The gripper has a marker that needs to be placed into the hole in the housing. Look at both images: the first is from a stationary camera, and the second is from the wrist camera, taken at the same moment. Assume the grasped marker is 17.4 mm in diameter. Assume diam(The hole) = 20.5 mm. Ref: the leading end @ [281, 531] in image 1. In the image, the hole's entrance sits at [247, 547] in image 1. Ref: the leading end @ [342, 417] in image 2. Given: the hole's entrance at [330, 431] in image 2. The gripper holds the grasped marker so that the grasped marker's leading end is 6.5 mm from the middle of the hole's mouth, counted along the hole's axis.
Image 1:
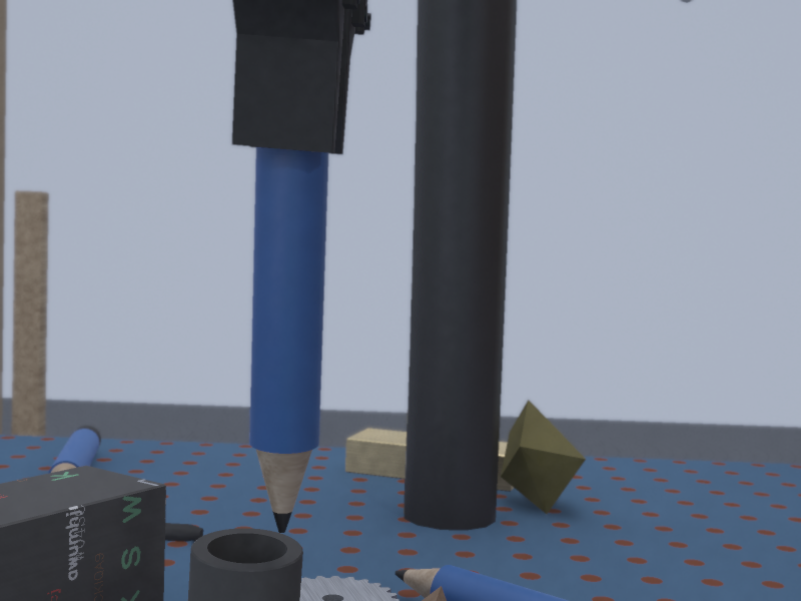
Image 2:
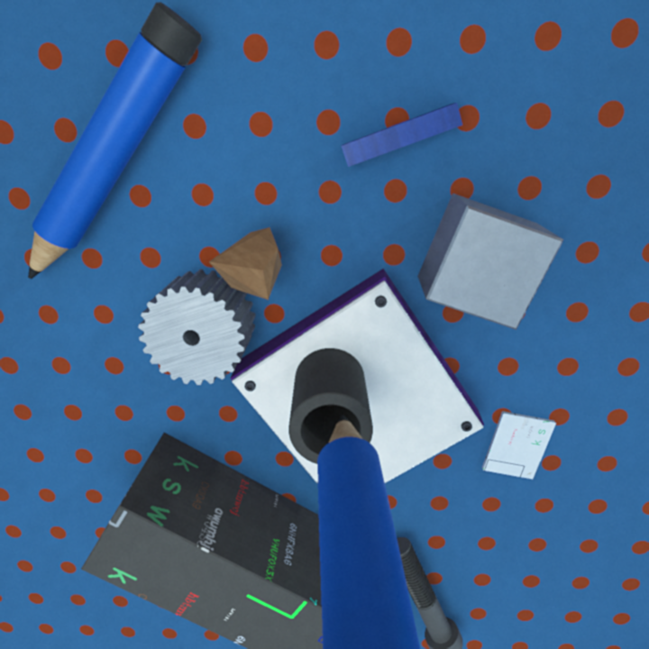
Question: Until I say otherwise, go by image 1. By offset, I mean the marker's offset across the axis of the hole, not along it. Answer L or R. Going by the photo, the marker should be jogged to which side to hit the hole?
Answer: L

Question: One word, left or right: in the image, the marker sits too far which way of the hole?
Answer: right

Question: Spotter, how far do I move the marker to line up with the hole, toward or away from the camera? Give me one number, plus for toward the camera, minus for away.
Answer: -4.9 mm

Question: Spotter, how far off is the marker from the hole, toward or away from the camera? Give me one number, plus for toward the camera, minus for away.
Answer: +4.9 mm

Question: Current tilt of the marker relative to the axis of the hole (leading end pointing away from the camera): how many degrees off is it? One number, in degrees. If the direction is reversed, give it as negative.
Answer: +2

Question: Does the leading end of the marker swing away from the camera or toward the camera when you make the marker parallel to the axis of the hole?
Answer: Toward

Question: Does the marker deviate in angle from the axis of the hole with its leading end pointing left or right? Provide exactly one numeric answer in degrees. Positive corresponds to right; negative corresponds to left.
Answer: +2

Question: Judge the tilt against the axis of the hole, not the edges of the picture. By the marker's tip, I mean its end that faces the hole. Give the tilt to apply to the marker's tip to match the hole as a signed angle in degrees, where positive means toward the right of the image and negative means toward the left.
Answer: -2°
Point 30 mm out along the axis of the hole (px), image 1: [254, 435]
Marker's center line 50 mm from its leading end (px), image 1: [287, 338]
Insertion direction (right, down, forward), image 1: [-0.08, 0.99, 0.13]
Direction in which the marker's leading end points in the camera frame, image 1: [-0.05, 0.99, 0.16]
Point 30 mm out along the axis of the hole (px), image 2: [332, 488]
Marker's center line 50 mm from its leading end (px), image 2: [357, 535]
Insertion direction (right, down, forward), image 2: [0.00, -0.34, 0.94]
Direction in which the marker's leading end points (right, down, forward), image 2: [-0.03, -0.37, 0.93]
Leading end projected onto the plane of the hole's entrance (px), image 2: [342, 407]
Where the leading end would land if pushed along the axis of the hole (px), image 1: [280, 556]

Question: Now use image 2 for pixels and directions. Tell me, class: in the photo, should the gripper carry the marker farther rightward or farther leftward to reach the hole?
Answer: It should carry it farther leftward.

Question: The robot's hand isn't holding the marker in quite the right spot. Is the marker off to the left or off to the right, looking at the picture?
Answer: It's off to the right.

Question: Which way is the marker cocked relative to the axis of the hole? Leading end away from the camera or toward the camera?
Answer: Toward
